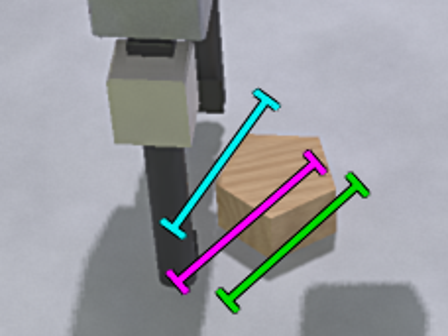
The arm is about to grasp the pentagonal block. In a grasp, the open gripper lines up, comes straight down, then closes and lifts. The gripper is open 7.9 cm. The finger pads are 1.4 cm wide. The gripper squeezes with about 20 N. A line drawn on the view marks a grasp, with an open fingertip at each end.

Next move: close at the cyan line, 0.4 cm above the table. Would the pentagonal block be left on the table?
Yes.
